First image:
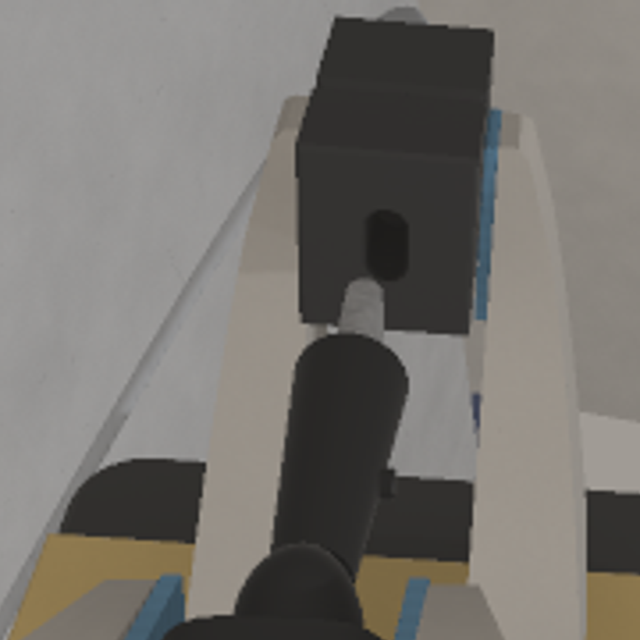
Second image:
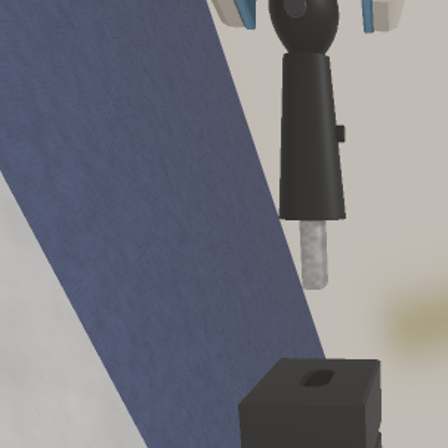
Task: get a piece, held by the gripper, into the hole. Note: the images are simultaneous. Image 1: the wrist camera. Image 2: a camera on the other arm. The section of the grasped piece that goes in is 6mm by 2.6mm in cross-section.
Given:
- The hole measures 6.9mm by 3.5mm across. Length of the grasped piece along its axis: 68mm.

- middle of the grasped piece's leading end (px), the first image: (366, 310)
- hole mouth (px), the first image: (385, 247)
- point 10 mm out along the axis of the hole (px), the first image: (370, 323)
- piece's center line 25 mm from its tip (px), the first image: (313, 564)
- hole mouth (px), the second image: (317, 377)
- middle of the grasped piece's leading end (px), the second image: (315, 285)
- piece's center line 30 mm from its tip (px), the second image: (304, 18)
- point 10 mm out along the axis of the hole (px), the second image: (313, 298)
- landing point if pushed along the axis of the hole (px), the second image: (319, 372)
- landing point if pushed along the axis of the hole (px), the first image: (383, 224)

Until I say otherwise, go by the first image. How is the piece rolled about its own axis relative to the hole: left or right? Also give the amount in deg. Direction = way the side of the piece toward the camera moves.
left, 2°

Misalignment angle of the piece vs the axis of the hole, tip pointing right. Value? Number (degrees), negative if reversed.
0

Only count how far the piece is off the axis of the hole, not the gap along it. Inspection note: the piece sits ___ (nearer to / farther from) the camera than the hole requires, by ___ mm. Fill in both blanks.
Nearer to, 2 mm

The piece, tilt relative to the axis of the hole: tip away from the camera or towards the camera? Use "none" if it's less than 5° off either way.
none

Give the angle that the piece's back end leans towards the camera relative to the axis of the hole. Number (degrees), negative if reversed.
0
